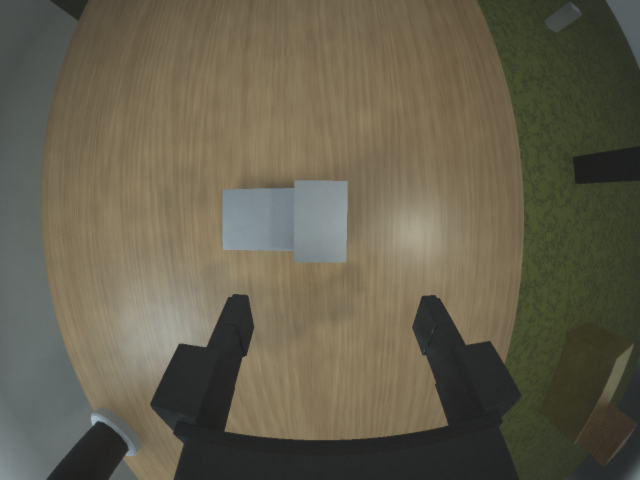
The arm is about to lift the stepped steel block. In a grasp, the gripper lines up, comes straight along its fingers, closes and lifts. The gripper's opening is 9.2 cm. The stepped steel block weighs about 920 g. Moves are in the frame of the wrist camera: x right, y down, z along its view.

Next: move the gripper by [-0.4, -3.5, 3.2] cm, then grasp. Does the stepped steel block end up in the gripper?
Yes.

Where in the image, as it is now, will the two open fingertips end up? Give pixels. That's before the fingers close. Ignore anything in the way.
[257, 247] and [396, 249]

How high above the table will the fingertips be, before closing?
3.4 cm

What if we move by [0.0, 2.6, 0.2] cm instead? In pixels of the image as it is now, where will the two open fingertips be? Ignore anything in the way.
[255, 353] and [411, 352]

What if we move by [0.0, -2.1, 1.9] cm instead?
[258, 269] and [407, 271]

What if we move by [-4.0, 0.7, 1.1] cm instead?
[197, 313] and [345, 321]

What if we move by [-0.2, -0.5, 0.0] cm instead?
[247, 303] and [413, 304]

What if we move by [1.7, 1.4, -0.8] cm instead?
[280, 342] and [445, 336]

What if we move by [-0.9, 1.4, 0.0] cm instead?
[238, 334] and [400, 336]

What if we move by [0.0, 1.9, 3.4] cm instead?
[266, 324] and [397, 324]

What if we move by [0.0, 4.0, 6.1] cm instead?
[273, 338] and [386, 338]
